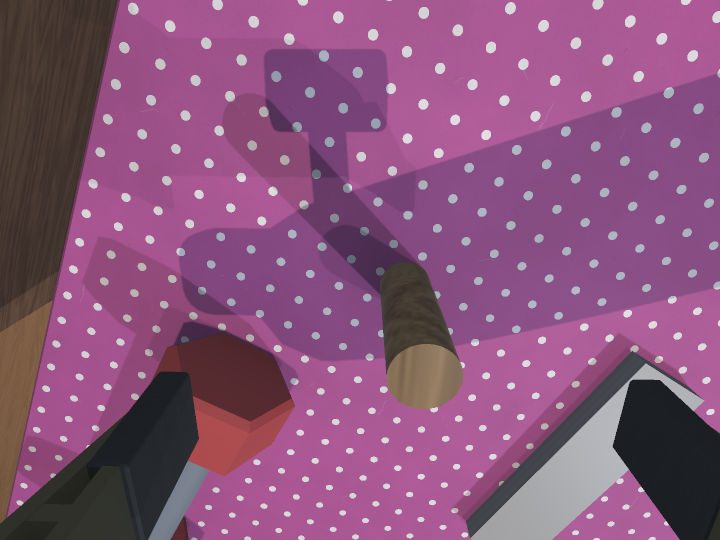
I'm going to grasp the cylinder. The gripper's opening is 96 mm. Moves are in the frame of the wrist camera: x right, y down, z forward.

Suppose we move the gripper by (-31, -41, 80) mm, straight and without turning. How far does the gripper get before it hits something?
All the way
